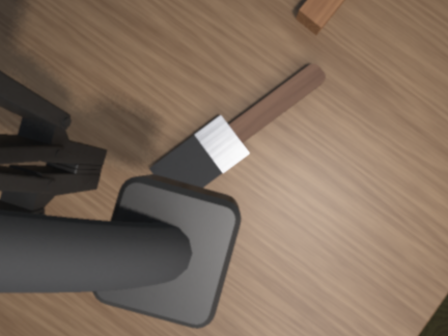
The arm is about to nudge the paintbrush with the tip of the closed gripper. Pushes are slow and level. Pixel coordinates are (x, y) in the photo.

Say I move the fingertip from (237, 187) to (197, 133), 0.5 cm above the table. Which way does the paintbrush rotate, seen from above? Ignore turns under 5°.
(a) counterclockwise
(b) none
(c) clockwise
c
